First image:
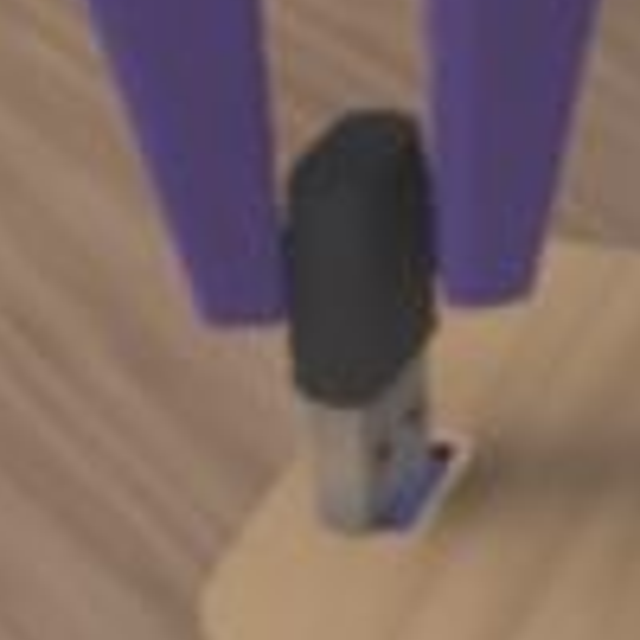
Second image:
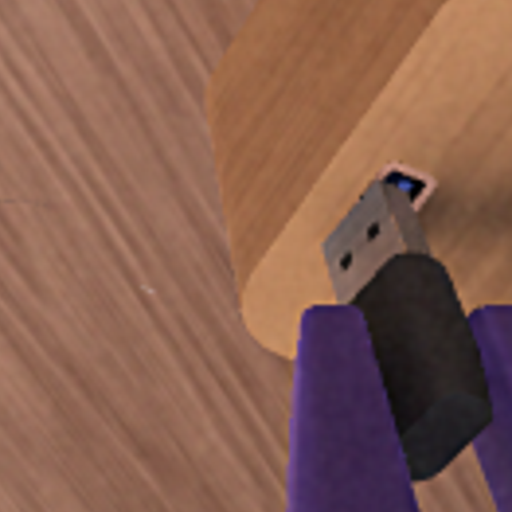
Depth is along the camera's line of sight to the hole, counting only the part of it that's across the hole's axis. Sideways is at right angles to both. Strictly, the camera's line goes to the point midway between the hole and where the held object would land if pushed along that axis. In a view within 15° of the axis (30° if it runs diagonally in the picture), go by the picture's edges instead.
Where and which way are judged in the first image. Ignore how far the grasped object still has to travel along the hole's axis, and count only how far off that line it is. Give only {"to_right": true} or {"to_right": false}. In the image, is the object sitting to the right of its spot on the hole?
{"to_right": false}
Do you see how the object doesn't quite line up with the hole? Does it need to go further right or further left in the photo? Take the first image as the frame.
It needs to go further right.
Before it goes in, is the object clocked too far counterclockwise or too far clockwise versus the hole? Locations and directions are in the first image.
clockwise
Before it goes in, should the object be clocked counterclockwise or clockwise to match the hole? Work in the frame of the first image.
counterclockwise
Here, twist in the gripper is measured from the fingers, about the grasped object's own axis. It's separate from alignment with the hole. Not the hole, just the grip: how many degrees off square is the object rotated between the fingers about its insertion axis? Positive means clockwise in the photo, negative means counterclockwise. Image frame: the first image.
30°
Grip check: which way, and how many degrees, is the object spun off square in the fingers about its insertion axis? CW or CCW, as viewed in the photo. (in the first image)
CW 30°
